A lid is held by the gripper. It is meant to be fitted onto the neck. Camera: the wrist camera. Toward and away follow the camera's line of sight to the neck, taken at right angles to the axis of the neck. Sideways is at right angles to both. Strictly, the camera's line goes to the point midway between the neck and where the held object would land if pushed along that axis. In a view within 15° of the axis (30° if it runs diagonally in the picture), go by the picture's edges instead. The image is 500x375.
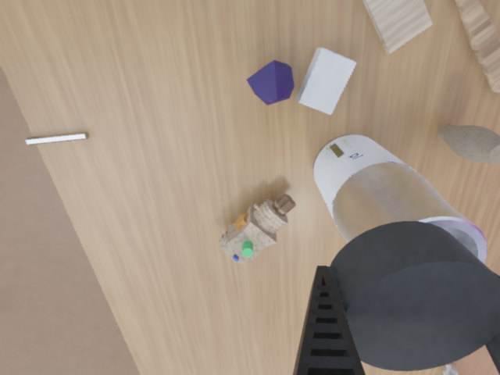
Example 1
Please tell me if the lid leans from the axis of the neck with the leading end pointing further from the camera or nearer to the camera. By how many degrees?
0°
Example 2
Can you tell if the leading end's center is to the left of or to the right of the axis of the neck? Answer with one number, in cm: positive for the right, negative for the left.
-1.48
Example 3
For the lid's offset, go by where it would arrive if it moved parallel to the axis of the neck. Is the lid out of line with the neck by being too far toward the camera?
Yes
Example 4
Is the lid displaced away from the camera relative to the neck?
No
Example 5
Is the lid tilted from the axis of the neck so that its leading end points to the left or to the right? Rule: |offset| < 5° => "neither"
neither
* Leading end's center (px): [392, 275]
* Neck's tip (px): [428, 265]
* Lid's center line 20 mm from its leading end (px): [418, 317]
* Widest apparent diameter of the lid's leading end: 140 px
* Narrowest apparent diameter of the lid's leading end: 95 px
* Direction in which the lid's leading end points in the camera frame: [0.02, -0.44, 0.90]
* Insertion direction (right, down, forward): [0.02, -0.44, 0.90]
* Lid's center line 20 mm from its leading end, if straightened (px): [418, 317]
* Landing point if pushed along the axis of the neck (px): [383, 260]
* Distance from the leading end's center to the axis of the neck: 2.13 cm
